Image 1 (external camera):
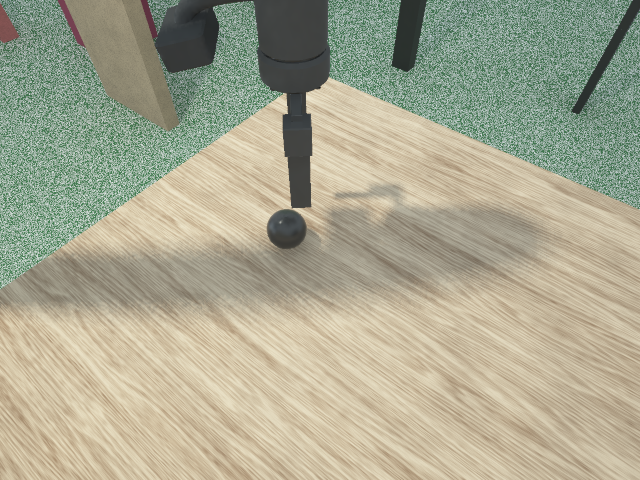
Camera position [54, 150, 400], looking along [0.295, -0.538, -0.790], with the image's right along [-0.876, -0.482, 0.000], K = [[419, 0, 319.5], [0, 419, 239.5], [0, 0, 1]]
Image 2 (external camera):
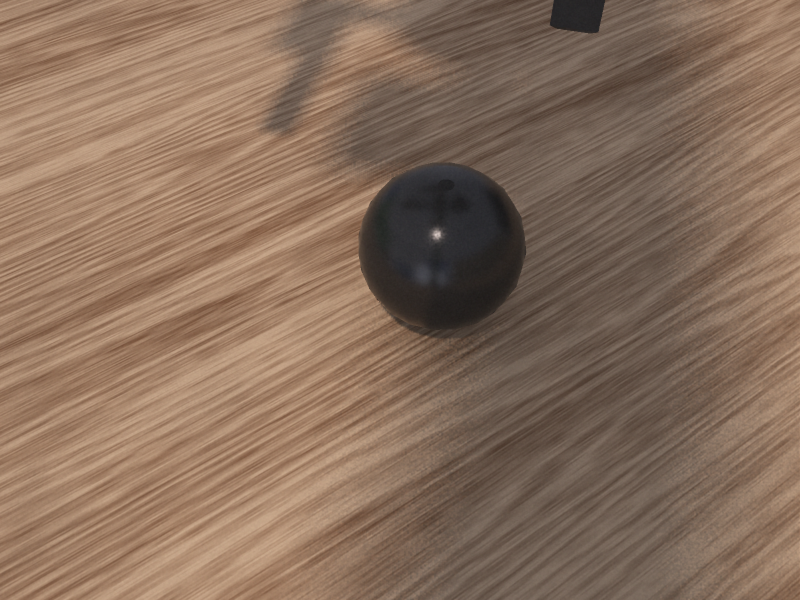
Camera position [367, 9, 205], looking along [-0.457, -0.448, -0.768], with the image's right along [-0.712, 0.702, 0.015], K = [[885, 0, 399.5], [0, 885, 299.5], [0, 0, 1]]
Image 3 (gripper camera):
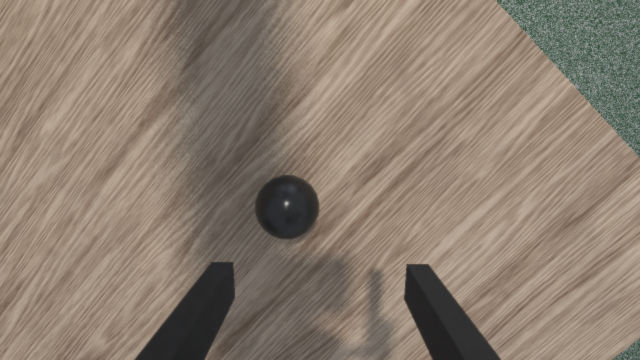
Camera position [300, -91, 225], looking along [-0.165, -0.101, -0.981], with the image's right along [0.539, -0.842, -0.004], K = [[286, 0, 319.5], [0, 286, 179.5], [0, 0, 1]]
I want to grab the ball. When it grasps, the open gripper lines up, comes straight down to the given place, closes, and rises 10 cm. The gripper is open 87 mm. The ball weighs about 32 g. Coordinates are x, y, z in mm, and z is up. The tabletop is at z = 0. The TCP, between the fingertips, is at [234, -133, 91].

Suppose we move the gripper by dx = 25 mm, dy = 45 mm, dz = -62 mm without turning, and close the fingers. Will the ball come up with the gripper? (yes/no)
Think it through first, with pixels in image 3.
Open fingertips: [222, 171] and [347, 172]
Their height above the table: 28 mm
Way in: clear.
The fingers overlap it by 11 mm from their tips.
They meet a corner or a slope.
That's too steep for friction to hold.
Answer: no

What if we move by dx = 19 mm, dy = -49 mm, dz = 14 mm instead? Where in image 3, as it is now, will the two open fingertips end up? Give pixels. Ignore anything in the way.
[337, 313] and [521, 315]

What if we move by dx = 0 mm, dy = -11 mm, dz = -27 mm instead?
[264, 264] and [406, 265]

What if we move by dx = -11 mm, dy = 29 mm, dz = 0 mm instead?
[174, 267] and [344, 268]

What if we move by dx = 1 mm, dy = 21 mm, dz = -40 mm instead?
[225, 228] and [360, 229]

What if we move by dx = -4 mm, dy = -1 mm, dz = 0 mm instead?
[233, 286] and [401, 287]

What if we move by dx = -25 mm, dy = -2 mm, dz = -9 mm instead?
[221, 305] and [376, 307]

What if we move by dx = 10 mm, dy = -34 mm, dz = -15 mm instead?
[303, 280] and [455, 282]
